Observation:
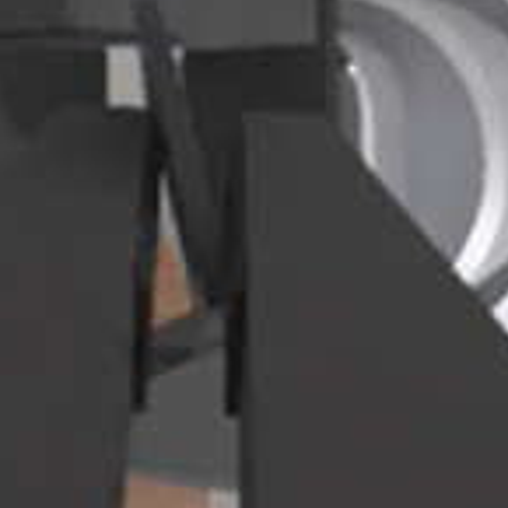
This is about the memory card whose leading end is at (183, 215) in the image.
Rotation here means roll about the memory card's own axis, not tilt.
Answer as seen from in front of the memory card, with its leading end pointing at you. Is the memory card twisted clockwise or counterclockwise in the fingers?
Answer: Clockwise
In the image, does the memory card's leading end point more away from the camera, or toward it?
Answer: Away
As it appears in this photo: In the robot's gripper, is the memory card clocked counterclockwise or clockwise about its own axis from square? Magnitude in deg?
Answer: Counterclockwise, 16 deg
